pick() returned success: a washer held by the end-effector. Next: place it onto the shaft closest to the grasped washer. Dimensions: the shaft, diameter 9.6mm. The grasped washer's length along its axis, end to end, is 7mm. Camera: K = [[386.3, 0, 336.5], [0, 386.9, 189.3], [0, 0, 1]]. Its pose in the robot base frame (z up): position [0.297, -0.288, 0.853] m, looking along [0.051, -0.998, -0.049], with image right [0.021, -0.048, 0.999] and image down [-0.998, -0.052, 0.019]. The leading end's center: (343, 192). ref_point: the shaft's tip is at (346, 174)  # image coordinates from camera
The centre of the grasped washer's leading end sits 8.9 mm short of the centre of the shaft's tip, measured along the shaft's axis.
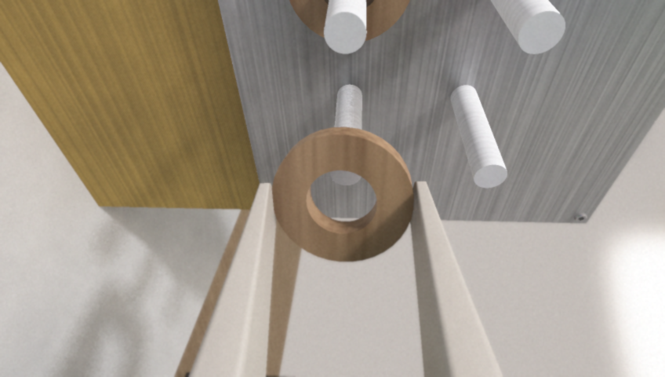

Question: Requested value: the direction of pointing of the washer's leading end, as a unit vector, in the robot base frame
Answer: [0.48, -0.88, 0.06]
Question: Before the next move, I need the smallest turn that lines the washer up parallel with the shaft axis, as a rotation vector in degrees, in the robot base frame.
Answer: [2, 3, 19]
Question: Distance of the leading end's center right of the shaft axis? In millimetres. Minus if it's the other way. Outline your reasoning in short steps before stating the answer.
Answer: Leading end at (343, 192), shaft at (346, 174)
Gap along the axis ≈ 8.9 mm
Pushed straight on, it lands at (344, 171)
Its miss has a component of 1.3 px left
Scale that way ≈ 3.28 px/mm
Offset = 1.3 / 3.28 = 0.4 mm
=> -0.4
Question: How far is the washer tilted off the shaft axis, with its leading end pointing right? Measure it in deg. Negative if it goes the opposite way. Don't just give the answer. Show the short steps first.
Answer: Leading end at (343, 192)
10 mm back along its center line: (340, 208)
If it were straight, that would be at (342, 218)
The difference has a component of 2.8 px left
At about 3.75 px/mm, that's 2.8 / 3.75 = 0.7 mm
Its back end leans asin(0.7 / 10) = 4° that way, so its leading end points right
=> 4
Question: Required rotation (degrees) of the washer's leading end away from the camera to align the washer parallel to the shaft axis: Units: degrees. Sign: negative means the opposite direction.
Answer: -19
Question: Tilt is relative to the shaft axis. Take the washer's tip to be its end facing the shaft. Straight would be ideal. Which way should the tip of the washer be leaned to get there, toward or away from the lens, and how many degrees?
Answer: Toward the lens, 19°
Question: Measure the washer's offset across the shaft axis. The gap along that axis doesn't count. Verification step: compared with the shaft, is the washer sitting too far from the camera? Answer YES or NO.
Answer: NO
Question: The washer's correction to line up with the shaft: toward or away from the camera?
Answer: Away
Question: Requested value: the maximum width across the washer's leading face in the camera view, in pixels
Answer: 135
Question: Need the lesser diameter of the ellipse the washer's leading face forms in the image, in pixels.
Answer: 120
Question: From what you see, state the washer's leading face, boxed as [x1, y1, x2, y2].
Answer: [278, 126, 412, 248]
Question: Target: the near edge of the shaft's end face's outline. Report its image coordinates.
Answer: (346, 162)
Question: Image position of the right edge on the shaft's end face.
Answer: (361, 174)
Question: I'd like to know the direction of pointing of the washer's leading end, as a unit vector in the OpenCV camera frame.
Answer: [0.11, -0.43, 0.90]
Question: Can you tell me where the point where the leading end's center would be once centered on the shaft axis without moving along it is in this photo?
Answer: (345, 195)
